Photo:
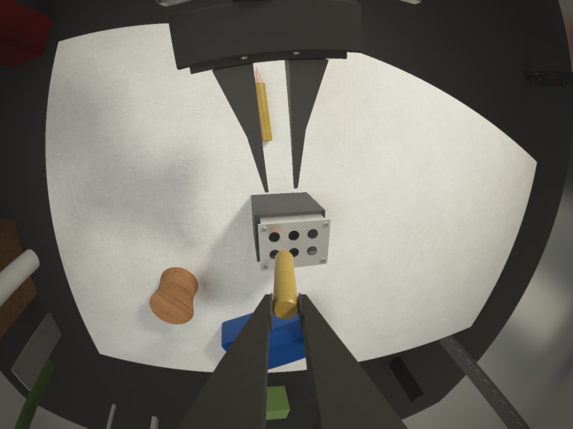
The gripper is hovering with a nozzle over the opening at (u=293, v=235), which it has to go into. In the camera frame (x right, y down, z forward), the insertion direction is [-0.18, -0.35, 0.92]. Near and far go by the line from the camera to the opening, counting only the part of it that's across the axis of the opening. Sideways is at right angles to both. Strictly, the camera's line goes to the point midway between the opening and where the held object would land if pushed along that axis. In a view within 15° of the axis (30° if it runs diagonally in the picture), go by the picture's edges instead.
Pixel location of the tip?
(283, 248)
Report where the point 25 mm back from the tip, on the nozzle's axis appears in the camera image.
(284, 259)
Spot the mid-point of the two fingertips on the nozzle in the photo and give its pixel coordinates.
(285, 300)
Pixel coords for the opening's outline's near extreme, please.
(291, 231)
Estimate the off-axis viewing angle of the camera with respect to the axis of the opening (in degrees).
28.2 degrees
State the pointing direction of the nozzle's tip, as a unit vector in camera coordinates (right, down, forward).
[-0.02, -0.26, 0.97]
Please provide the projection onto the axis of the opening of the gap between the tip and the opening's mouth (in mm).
8.7 mm
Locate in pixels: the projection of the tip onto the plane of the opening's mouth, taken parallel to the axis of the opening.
(282, 244)
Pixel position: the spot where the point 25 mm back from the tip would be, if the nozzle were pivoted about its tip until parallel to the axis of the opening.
(288, 261)
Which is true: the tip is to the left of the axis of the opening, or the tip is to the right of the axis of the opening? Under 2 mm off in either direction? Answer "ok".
Left
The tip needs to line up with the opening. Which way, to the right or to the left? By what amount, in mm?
Right, 14.5 mm
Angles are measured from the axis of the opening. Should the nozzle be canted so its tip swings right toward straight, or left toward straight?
Left
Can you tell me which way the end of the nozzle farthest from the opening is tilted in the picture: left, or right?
Left
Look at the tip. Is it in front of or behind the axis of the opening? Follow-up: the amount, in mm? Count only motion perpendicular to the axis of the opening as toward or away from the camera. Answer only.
Behind, 4.1 mm
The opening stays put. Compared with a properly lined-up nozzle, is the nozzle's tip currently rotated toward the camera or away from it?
The tip is rotated 8.8° away from the camera.
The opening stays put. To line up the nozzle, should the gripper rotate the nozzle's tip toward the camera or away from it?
Rotate the tip 8.8° toward the camera.
